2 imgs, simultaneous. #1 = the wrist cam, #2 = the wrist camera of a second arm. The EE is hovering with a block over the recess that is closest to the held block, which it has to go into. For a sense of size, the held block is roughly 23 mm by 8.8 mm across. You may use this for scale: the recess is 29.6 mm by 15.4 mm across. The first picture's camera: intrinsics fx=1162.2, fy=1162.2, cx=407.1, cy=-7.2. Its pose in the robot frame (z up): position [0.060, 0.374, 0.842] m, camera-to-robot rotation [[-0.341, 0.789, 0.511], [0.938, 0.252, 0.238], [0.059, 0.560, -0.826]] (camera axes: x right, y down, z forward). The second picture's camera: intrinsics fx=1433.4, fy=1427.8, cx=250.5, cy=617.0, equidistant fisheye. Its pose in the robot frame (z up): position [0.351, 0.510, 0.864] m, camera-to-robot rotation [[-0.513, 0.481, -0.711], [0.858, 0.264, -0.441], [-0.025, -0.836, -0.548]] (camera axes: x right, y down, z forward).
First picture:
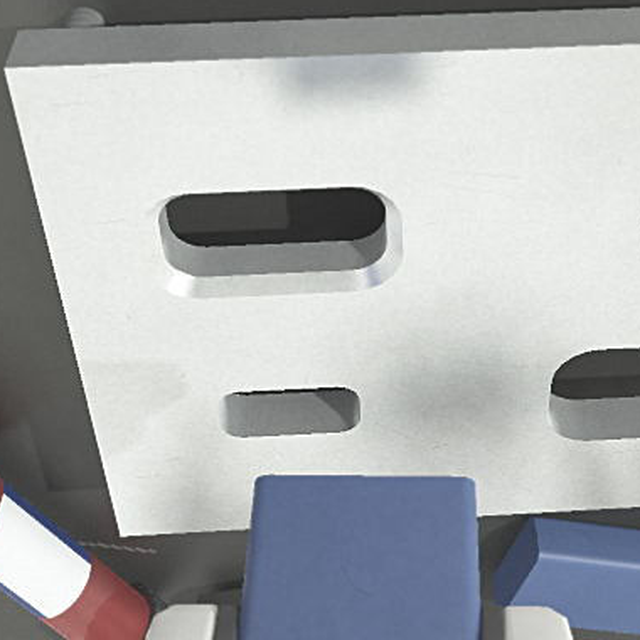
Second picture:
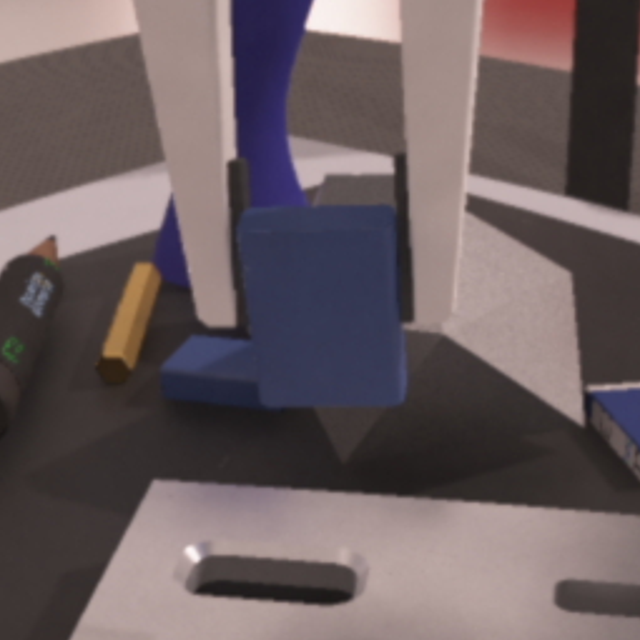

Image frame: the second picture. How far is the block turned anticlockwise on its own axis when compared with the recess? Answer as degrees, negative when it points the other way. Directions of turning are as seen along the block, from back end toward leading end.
0
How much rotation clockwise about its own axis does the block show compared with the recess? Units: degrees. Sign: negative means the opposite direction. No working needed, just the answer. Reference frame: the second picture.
0
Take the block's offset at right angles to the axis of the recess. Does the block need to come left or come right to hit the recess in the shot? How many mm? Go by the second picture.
Left, 10.6 mm
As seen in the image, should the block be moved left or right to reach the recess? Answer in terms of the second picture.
Left
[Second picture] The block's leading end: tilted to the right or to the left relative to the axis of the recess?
Right
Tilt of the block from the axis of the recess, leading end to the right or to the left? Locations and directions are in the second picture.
Right
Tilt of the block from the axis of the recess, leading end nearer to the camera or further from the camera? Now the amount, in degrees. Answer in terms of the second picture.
8 degrees further
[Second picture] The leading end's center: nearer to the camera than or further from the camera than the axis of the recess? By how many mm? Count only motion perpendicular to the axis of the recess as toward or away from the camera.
2.7 mm nearer
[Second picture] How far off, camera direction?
2.7 mm too close to the camera.
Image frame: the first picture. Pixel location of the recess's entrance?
(273, 244)
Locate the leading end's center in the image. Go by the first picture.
(365, 494)
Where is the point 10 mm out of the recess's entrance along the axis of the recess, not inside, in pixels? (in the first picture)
(271, 304)
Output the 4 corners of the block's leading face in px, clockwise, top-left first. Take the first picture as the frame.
(253, 474), (476, 476), (473, 513), (260, 511)
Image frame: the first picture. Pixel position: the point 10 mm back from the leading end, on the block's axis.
(362, 594)
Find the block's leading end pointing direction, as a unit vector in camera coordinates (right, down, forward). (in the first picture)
[0.01, -0.67, 0.74]
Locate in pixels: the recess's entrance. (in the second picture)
(271, 571)
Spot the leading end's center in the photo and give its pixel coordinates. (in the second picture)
(333, 391)
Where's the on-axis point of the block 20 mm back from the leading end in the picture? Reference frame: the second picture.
(322, 280)
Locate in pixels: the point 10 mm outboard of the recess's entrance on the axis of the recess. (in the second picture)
(270, 521)
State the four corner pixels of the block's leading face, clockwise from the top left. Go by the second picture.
(267, 376), (407, 376), (402, 406), (258, 405)
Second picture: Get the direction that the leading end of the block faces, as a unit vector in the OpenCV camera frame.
[0.12, 0.75, 0.65]
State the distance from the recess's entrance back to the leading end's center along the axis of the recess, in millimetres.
35.5
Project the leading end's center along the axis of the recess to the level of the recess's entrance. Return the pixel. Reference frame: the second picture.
(332, 579)
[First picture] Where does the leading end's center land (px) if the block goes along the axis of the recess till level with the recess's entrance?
(357, 245)
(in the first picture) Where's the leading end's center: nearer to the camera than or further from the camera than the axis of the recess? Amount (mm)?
0.4 mm further
